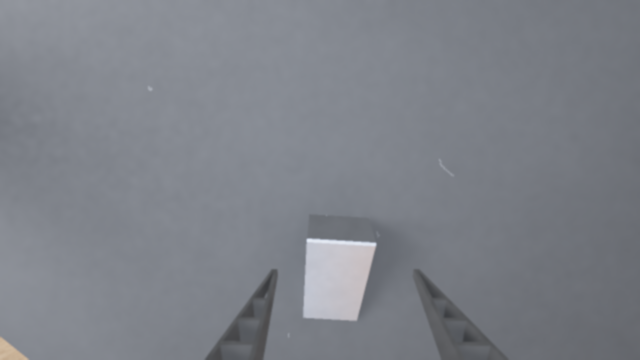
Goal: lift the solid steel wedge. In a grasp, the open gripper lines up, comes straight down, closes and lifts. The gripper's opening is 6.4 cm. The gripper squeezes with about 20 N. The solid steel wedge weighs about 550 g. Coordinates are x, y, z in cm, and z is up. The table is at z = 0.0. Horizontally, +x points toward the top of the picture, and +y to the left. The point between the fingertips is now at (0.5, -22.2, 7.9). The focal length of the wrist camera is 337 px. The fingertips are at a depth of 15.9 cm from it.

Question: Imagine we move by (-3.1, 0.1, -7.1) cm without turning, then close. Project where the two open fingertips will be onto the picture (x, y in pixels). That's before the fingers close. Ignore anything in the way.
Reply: (291, 248) and (382, 248)

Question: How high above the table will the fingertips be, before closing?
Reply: 0.8 cm

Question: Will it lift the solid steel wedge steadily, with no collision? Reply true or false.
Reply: true

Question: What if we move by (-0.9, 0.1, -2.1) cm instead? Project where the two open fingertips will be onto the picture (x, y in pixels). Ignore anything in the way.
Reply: (281, 262) and (399, 262)

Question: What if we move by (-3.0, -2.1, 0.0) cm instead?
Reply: (321, 323) and (448, 323)

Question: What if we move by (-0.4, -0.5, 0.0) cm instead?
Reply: (287, 278) and (421, 279)

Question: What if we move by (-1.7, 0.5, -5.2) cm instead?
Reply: (282, 246) and (382, 246)
